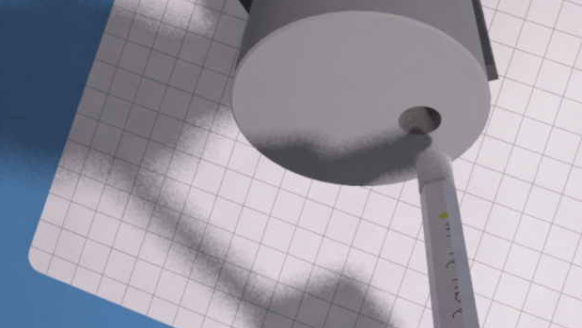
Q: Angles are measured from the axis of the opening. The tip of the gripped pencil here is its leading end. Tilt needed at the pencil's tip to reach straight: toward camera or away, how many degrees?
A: Toward, 6°

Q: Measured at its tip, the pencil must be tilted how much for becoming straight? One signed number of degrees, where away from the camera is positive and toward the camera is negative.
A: -6°

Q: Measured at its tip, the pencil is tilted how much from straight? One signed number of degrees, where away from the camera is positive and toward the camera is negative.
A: +6°

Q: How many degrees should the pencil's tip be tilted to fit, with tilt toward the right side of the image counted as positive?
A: 2°

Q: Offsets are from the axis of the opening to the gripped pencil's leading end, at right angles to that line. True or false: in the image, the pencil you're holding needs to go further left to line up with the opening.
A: True

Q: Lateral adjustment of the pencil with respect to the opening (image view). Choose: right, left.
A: Left

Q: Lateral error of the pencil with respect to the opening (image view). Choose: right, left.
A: Right

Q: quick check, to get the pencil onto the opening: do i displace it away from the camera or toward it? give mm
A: toward the camera, 4.4 mm

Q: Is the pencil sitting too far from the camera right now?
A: Yes
